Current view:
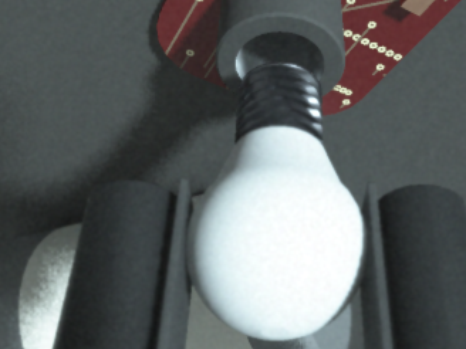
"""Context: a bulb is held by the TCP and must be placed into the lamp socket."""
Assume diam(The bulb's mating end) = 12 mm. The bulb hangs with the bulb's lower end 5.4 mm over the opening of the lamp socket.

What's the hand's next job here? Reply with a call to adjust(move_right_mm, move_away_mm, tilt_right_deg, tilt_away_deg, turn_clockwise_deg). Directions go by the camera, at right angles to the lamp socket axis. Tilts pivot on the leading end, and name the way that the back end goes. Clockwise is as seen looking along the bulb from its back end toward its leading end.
adjust(0.0, 0.5, 0, 0, 0)

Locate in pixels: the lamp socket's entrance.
(280, 65)

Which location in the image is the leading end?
(280, 90)

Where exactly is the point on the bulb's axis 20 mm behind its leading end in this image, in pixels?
(277, 208)

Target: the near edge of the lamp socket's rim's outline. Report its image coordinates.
(280, 31)

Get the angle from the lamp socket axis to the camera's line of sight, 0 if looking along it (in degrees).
44

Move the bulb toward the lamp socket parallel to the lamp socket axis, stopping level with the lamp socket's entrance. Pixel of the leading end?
(280, 63)
